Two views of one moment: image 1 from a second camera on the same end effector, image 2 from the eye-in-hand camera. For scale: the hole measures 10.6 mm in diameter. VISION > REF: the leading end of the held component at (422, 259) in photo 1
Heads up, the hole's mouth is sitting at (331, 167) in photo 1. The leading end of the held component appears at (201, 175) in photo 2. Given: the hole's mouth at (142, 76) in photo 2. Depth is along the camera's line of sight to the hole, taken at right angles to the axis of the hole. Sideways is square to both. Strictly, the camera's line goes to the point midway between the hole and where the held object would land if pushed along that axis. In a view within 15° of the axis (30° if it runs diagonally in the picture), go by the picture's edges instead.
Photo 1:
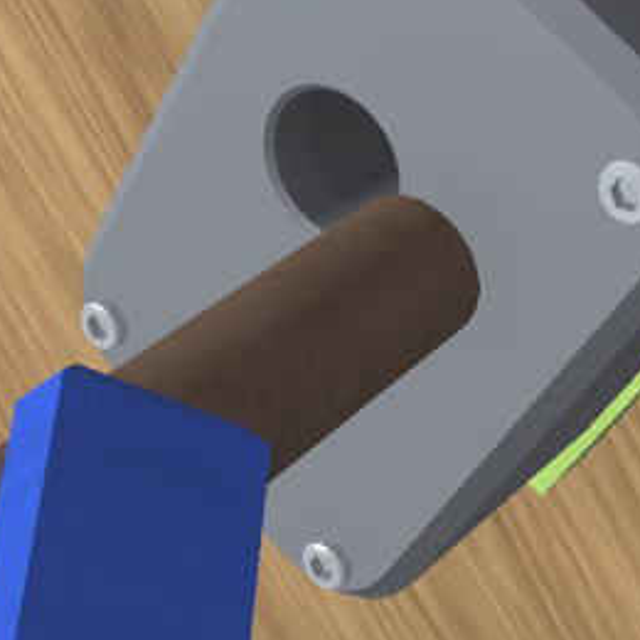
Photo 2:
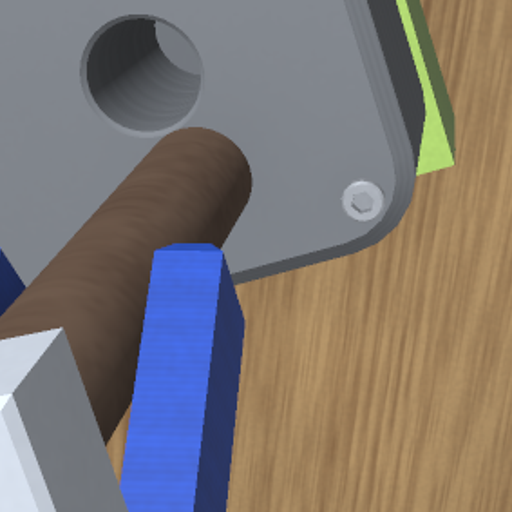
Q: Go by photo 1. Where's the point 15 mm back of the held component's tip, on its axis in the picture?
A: (269, 371)
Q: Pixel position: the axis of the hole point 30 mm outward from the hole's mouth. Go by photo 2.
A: (29, 167)
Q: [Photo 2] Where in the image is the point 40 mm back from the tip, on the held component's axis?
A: (43, 391)
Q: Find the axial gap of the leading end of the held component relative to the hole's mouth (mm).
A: 3 mm
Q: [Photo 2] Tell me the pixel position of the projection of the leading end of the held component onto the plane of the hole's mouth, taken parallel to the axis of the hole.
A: (208, 165)
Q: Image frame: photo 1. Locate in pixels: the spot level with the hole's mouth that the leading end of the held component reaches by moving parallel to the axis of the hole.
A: (453, 240)
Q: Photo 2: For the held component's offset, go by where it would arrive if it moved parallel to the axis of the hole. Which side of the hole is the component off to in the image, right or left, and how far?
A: Right, 6 mm
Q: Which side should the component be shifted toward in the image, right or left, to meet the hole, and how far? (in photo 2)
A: Left, 6 mm
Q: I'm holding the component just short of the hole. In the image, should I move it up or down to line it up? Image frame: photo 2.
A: up
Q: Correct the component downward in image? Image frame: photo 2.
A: No
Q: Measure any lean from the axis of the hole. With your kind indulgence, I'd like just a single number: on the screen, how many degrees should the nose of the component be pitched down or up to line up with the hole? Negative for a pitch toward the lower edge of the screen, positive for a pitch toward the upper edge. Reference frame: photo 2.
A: -3°
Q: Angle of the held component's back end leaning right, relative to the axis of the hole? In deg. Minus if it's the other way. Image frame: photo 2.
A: -2
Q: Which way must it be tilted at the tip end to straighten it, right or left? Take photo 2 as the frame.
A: left
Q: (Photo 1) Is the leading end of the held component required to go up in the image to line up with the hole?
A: yes
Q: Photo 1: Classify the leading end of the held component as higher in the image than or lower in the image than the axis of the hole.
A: lower
